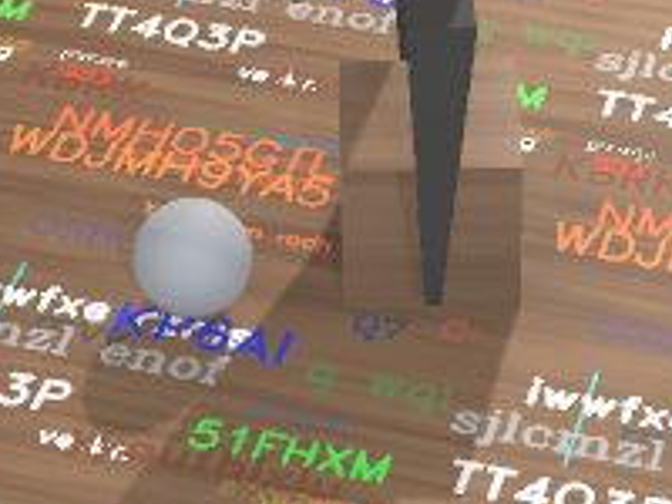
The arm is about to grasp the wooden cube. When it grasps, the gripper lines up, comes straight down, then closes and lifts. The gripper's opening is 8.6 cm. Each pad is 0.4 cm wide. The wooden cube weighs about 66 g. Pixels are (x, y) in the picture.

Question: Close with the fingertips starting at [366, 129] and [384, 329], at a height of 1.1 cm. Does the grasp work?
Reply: Yes
